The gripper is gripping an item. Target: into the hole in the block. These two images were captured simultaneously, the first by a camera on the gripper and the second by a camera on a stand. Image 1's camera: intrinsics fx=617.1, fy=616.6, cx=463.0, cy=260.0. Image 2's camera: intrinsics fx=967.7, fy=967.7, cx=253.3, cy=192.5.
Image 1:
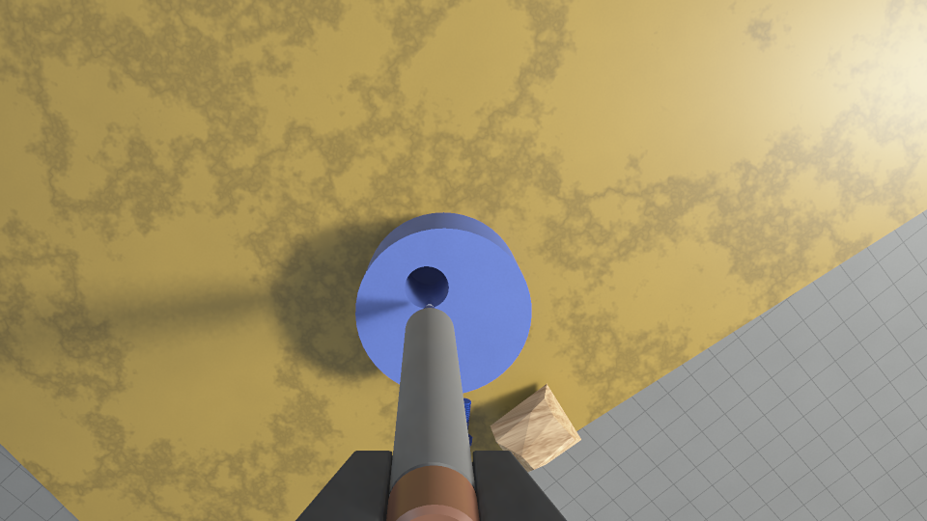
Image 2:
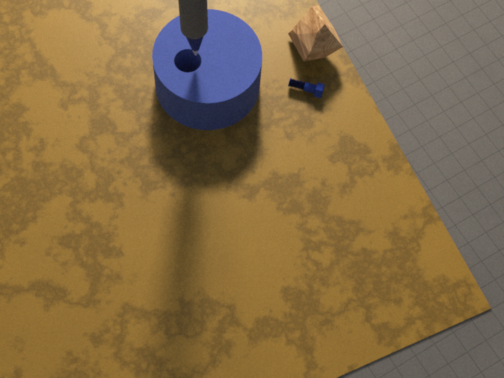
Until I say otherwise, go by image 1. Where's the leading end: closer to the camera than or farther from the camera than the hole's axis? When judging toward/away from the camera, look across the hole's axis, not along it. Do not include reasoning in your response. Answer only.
farther

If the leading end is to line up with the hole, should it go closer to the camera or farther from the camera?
closer

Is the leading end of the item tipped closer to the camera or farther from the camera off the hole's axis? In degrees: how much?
farther, 1°

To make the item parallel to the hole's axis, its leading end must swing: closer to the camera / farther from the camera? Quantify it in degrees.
closer, 1°

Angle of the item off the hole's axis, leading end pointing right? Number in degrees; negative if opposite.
-1

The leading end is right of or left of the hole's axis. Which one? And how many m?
right, 0.0012 m
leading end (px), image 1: (429,306)
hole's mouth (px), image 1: (426,287)
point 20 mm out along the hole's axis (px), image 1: (425,304)
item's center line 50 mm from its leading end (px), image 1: (430,356)
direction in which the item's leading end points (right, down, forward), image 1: [-0.06, -0.22, 0.97]
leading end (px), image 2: (195,54)
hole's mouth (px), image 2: (187,60)
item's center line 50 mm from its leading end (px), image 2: (193,4)
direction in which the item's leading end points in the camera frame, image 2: [-0.02, 0.43, 0.90]
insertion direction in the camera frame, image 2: [-0.04, 0.41, 0.91]
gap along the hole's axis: 0.0073 m
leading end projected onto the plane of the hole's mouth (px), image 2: (196,60)
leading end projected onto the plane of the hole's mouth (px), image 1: (429,299)
